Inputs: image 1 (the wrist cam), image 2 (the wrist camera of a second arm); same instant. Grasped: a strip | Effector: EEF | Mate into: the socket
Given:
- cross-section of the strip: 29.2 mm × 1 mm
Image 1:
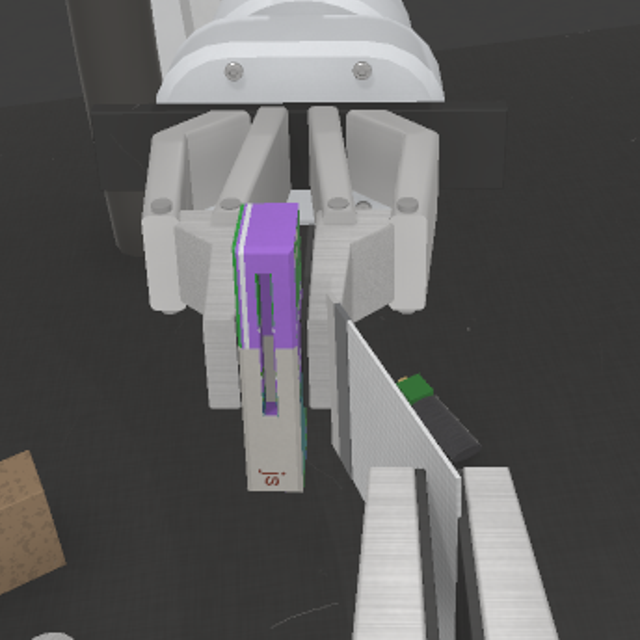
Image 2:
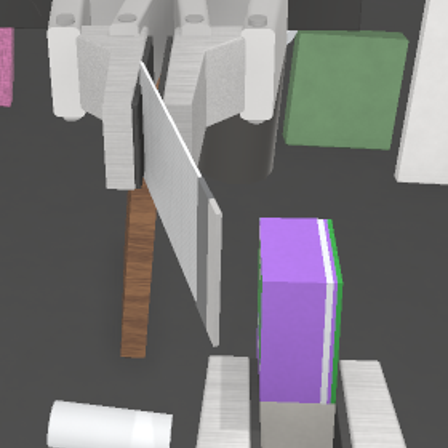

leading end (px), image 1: (332, 370)
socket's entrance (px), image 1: (267, 348)
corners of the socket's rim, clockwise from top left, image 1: (256, 274), (269, 274), (277, 416), (264, 416)
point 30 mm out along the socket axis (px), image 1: (250, 471)
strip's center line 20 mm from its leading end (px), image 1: (373, 437)
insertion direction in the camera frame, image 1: [0.02, -0.40, 0.92]
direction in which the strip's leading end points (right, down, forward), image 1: [-0.31, -0.27, 0.91]
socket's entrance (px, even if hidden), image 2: (291, 324)
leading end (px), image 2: (217, 283)
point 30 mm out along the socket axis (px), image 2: (282, 217)
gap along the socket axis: 8.0 mm
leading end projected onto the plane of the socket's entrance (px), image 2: (216, 315)
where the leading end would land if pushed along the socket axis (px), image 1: (333, 341)

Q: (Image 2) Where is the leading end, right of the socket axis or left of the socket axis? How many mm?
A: 11.7 mm left

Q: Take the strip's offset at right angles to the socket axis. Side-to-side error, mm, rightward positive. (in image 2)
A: -11.7 mm

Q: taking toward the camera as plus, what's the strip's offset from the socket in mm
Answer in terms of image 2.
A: +1.9 mm

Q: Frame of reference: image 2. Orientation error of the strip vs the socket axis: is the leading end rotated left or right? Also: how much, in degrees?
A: 19° right

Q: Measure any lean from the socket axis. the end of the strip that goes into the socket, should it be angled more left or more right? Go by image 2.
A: left

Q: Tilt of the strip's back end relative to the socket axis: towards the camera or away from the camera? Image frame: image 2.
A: towards

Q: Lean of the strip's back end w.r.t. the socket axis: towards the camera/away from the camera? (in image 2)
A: towards

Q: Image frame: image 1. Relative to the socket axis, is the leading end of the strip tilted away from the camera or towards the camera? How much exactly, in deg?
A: 9° away

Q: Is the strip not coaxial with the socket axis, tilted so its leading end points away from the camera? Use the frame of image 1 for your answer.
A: yes
